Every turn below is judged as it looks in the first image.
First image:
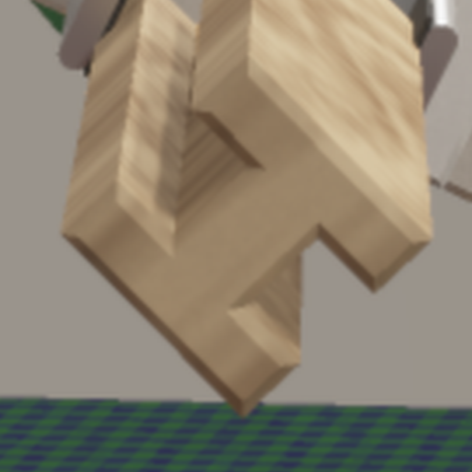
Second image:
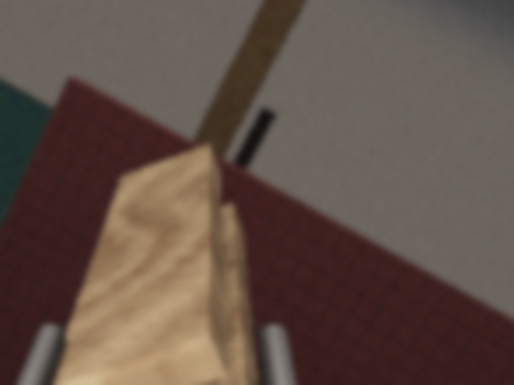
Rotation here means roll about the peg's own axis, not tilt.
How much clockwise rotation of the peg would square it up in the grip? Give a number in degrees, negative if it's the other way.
-21
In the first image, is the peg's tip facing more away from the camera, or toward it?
toward
